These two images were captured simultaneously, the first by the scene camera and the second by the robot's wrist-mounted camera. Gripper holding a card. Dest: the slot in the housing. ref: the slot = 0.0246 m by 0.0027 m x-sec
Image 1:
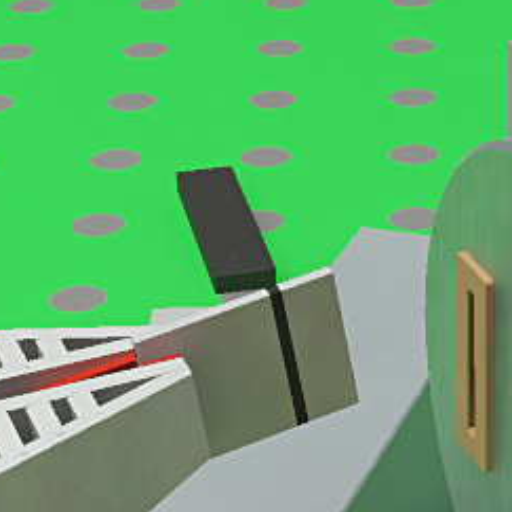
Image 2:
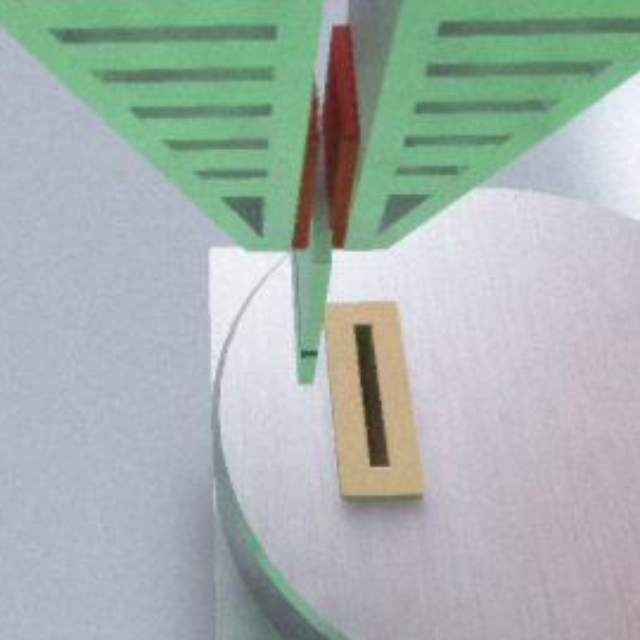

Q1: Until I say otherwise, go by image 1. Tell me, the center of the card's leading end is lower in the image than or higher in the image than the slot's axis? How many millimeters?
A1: 8.3 mm higher

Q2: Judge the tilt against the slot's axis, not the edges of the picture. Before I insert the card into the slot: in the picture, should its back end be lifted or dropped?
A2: Lifted

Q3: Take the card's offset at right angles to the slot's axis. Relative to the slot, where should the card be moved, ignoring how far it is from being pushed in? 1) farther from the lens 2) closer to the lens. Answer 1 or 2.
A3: 2

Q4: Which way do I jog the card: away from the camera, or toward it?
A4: toward

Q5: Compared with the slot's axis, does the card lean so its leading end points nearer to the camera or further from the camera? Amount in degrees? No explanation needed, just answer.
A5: 4 deg nearer

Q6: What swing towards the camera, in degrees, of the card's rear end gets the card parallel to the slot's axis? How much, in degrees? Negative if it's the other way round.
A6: 4
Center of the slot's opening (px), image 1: (470, 363)
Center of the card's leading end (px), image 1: (344, 335)
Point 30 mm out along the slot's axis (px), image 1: (286, 403)
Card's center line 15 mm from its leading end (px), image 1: (254, 368)
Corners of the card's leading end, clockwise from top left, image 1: (328, 266), (333, 272), (359, 402), (354, 396)
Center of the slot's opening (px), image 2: (370, 392)
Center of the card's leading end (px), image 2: (300, 305)
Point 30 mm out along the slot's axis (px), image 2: (391, 260)
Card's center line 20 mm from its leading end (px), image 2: (309, 227)
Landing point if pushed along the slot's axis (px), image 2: (296, 374)
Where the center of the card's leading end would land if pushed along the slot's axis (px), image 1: (444, 314)
